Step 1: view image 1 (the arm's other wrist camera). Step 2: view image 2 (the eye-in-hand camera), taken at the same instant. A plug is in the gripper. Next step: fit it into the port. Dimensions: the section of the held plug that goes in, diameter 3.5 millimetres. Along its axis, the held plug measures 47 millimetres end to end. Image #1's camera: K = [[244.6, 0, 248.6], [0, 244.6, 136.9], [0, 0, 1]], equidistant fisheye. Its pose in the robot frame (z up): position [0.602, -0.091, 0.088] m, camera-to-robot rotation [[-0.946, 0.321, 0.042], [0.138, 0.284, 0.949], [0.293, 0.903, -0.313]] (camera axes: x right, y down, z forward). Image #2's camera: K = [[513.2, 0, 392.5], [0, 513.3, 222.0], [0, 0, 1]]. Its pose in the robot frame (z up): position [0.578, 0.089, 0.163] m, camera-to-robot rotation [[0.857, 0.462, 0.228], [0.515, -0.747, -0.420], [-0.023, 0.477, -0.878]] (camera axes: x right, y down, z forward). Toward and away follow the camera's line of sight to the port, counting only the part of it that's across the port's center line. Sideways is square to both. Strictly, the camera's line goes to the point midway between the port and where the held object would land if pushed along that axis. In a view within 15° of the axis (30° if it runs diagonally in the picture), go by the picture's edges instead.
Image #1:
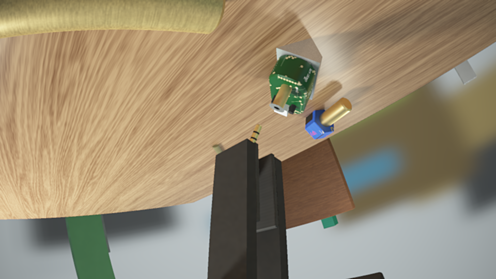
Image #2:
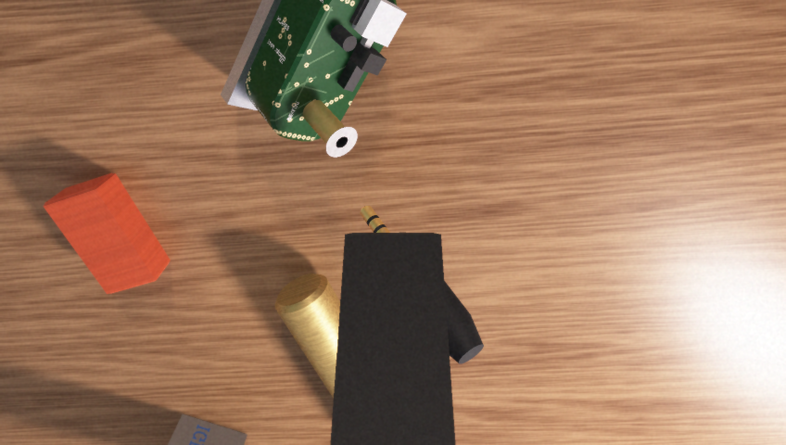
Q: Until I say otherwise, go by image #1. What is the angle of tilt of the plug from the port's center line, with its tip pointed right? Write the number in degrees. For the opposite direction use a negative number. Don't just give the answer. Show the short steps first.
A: Tip at (259, 125)
10 mm back along its center line: (252, 142)
If it were straight, that would be at (251, 141)
The difference has a component of 1.0 px right
At about 1.9 px/mm, that's 1.0 / 1.9 = 0.5 mm
Its back end leans asin(0.5 / 10) = 3° that way, so its tip points left
Answer: -3
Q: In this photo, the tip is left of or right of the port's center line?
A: Left
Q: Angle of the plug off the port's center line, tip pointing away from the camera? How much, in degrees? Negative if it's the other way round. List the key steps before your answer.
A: If it were straight, the plug would be seen about 75° from end-on
It's seen about 73° from end-on
Its back end leans 75 - 73 = 2° closer to the camera, so its tip points farther from the camera
Answer: 2
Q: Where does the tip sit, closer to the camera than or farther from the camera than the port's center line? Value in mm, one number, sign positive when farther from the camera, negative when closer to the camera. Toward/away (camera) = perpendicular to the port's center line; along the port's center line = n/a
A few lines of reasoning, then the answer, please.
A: Image #1: tip at (259, 125), port at (276, 108)
Image #2: tip at (364, 209), port at (341, 142)
Let g be the gap along the axis, d the offset away from image #1's camera, and s the offset to the right in image #1
s ≈ -4.5 mm
In image #1 it looks 12.4 mm out along the axis: 0.94 g + 0.35 d + 0.01 s = 12.4
In image #2 it looks -7.2 mm across the axis (right is positive): 0.97 d - 0.24 s = -7.2
Solving: g = 16.4 mm, d = -8.5 mm
Answer: -8.5
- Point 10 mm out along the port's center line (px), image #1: (269, 122)
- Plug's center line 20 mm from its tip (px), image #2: (405, 264)
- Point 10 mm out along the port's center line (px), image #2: (362, 165)
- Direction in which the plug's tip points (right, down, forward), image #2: [-0.52, -0.68, 0.51]
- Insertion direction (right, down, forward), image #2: [-0.57, -0.66, 0.48]
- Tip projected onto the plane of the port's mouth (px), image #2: (332, 170)
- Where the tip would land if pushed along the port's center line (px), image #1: (272, 99)
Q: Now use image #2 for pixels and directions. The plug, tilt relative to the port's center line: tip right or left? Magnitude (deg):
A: 3 deg right
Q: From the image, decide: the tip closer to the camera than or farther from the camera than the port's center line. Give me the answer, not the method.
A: Farther
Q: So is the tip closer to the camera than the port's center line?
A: No
